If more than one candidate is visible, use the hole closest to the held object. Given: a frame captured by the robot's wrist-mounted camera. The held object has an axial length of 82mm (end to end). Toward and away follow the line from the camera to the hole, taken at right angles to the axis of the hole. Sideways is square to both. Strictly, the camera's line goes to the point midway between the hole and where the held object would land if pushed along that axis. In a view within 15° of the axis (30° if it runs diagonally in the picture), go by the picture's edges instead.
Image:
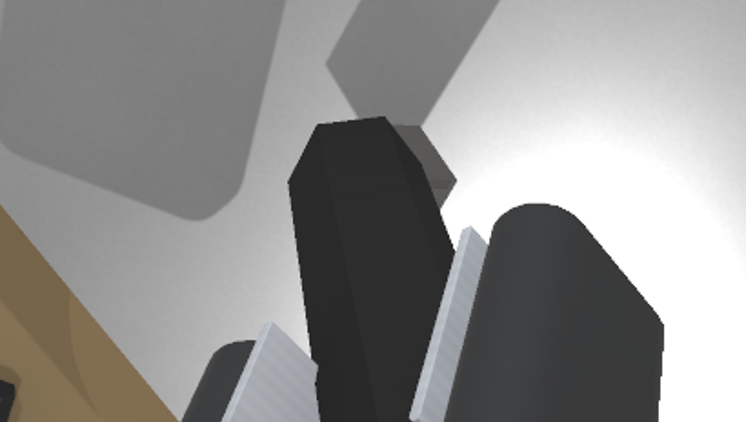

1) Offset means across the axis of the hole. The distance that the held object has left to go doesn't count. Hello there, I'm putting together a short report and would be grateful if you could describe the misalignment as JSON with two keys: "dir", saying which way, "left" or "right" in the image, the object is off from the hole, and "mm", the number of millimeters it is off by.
{"dir": "left", "mm": 4.8}
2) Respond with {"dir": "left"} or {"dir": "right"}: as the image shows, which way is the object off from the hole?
{"dir": "left"}
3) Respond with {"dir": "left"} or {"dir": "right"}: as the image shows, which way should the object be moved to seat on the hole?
{"dir": "right"}
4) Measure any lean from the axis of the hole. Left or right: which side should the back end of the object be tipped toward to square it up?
Left
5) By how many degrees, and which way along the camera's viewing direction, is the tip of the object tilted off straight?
13.4° away from the camera
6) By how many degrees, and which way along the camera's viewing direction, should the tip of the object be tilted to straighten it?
13.4° toward the camera
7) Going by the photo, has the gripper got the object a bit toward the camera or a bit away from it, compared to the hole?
A bit toward the camera, 5.5 mm.
